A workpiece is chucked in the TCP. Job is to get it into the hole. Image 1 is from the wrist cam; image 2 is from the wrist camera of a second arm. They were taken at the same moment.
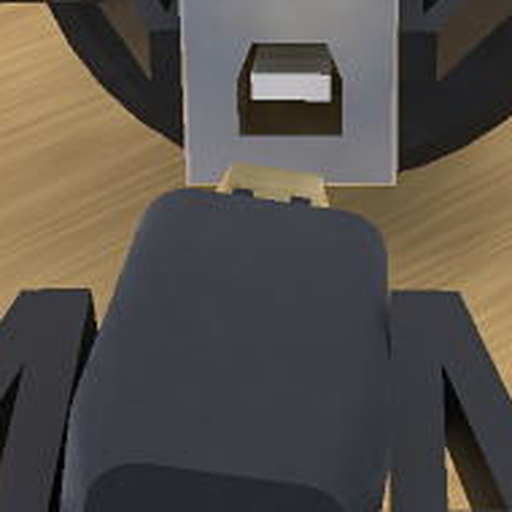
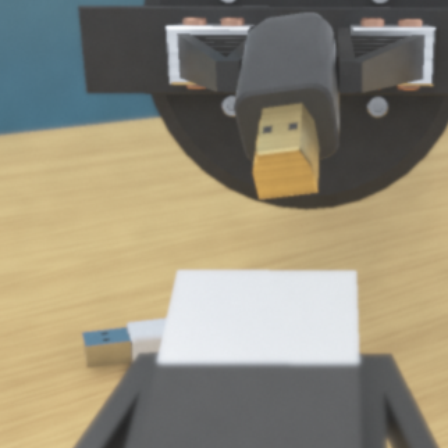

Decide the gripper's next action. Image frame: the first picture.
Roll the workpiece 8.8 degrees counterclockwise, as seen from its tail end. Then push it straight in.
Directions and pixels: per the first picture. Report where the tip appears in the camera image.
(269, 220)
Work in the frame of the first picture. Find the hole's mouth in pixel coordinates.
(290, 90)
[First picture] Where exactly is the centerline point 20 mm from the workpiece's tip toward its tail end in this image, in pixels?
(246, 356)
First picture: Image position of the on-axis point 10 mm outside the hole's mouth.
(283, 127)
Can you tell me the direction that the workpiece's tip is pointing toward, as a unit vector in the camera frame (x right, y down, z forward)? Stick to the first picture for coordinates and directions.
[-0.02, -0.34, 0.94]
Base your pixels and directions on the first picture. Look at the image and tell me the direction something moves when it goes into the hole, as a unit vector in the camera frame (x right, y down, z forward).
[-0.02, -0.34, 0.94]
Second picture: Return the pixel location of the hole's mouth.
(271, 329)
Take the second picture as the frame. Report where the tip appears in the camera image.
(283, 174)
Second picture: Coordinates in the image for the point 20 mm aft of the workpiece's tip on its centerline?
(289, 100)
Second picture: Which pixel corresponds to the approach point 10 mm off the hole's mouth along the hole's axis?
(276, 269)
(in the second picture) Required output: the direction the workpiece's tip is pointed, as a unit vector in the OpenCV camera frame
[0.00, 0.67, -0.74]
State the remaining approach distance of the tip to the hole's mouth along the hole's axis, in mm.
29.7 mm
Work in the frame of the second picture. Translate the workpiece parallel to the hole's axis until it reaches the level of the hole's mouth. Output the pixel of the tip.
(270, 329)
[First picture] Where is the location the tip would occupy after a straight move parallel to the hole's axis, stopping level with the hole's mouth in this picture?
(291, 89)
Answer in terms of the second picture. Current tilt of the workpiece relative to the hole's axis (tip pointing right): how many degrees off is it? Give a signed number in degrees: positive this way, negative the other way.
0.0
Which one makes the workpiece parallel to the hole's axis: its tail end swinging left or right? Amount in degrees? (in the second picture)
0.0 degrees
